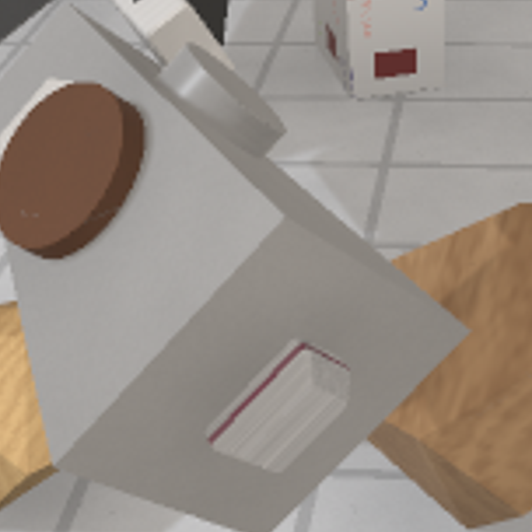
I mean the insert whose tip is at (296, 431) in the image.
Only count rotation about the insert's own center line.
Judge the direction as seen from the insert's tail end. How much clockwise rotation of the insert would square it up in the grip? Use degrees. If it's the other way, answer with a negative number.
-14

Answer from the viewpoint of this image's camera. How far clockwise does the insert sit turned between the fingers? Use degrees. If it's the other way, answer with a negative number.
-14

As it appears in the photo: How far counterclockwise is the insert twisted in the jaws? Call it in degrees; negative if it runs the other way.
+14
